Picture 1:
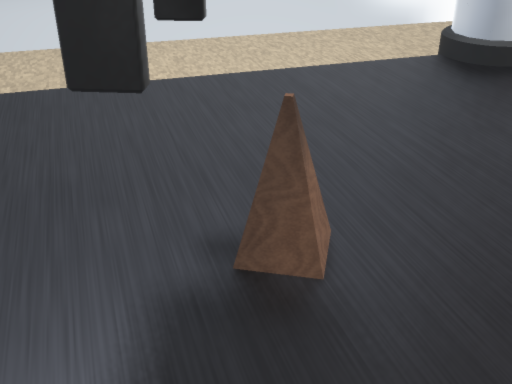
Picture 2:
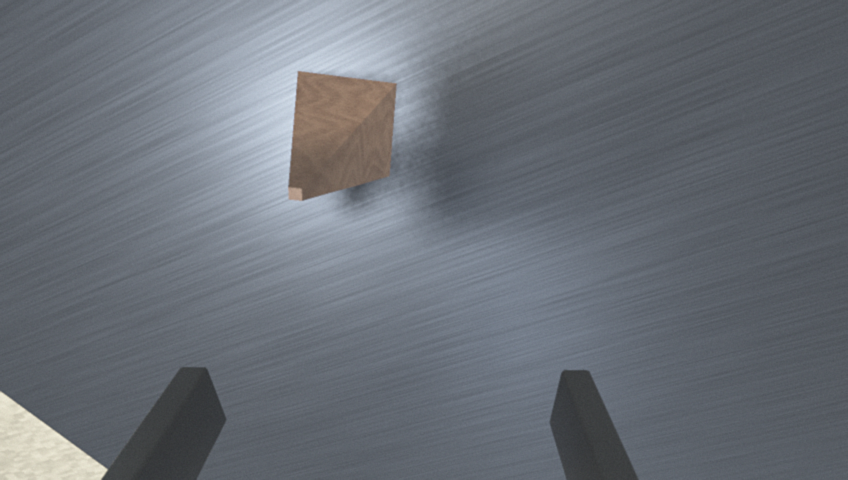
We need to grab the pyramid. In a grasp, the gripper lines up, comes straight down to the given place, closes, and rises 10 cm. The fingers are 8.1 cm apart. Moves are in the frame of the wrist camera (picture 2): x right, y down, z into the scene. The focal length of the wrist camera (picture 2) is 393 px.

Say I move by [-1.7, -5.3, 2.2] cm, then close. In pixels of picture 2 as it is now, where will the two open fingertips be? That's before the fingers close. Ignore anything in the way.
[202, 185] and [473, 186]

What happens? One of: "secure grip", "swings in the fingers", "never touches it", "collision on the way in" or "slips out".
secure grip

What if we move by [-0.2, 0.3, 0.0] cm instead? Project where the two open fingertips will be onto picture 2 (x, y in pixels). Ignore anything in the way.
[210, 406] and [544, 408]

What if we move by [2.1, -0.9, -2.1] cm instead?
[270, 385] and [699, 389]

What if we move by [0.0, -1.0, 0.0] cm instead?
[219, 348] and [553, 351]
